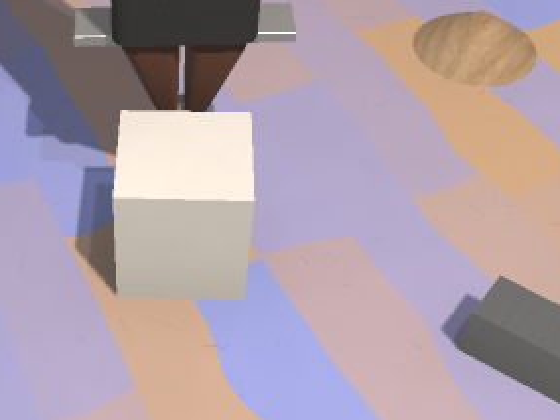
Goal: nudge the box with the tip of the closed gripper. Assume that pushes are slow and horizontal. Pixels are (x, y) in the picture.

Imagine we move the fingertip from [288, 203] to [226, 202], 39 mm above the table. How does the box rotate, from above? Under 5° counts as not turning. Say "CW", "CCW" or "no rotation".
no rotation

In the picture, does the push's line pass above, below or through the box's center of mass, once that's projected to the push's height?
Through it

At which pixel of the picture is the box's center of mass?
[183, 206]
